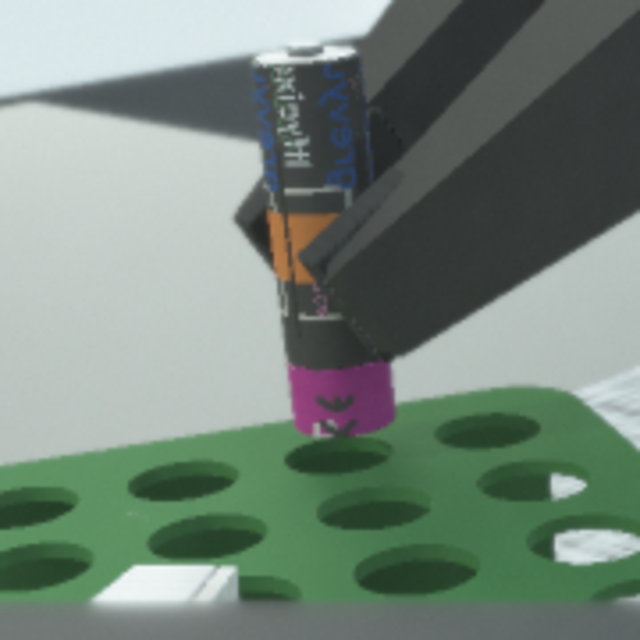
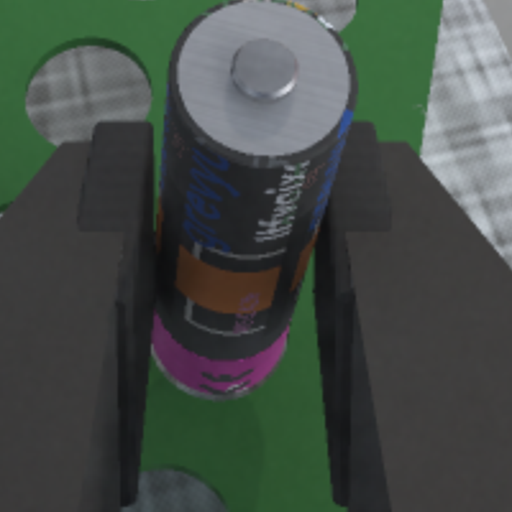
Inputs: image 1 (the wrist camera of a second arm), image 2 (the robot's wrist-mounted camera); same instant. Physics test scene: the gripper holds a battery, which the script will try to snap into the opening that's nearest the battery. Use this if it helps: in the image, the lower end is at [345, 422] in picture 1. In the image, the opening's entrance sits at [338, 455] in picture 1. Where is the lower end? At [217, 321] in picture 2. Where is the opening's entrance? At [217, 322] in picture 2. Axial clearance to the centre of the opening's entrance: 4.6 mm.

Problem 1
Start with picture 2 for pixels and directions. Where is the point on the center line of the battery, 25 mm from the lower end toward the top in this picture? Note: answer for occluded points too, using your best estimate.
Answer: [237, 217]
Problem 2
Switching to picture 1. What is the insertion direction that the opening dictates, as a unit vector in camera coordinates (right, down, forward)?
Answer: [0.06, 0.91, 0.40]
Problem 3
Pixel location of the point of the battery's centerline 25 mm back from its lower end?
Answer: [326, 246]
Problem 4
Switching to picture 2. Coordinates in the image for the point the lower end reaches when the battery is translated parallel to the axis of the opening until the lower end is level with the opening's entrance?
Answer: [215, 337]
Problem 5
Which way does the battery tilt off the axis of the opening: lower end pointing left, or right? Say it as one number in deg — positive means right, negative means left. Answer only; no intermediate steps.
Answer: 0
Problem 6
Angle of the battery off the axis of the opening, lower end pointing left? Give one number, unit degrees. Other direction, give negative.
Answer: 0
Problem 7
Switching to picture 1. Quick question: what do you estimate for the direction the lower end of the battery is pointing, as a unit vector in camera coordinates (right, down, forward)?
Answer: [0.06, 0.91, 0.40]
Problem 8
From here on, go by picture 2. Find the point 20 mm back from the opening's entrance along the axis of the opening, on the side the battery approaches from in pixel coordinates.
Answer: [232, 246]
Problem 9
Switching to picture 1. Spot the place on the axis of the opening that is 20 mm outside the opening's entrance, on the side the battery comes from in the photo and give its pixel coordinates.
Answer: [323, 317]
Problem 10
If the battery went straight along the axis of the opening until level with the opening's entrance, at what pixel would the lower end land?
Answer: [349, 453]
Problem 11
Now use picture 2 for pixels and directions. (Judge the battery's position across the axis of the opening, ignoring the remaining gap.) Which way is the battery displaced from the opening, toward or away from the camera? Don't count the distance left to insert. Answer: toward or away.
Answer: toward
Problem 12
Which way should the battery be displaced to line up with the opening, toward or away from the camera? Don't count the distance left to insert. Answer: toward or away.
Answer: away
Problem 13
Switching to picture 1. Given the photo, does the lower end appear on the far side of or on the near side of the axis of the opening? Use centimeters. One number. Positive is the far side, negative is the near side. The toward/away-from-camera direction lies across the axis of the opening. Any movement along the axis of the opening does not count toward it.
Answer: 0.03
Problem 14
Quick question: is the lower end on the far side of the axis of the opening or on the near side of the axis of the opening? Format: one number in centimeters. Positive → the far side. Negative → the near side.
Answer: 0.03
